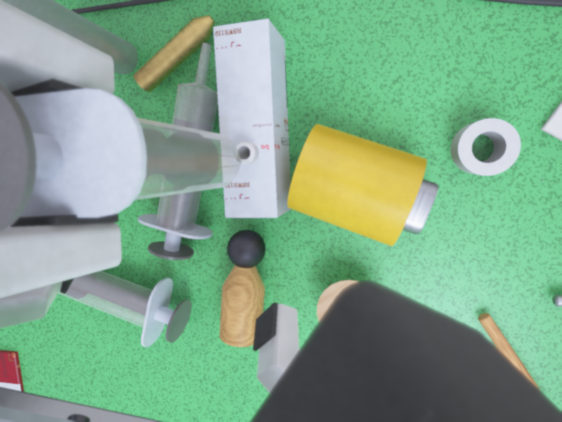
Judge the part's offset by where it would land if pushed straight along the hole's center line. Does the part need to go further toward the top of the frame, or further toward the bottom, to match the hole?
Further toward the top
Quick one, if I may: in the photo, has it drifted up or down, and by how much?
Down, 4.0 mm
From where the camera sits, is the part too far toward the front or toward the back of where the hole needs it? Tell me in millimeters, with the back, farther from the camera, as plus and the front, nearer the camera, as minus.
+3.2 mm
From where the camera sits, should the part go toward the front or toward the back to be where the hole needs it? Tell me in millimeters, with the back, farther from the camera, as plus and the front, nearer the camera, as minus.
-3.2 mm
